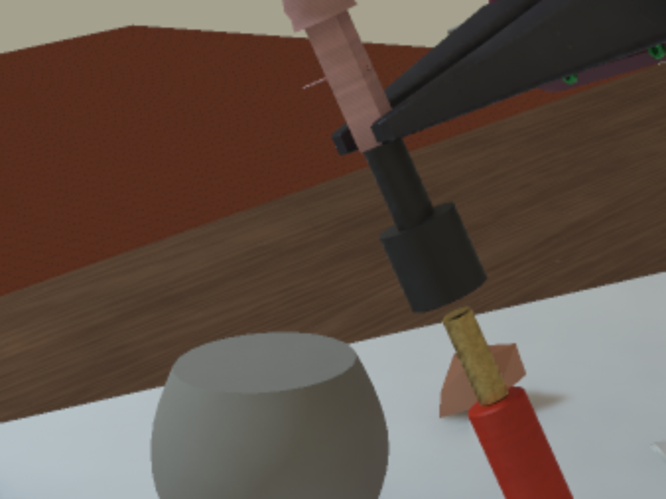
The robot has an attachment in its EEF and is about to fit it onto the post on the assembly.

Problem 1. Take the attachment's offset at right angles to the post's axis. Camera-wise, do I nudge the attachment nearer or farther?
farther
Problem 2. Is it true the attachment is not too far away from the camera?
Yes
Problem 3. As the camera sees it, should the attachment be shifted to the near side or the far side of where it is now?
the far side
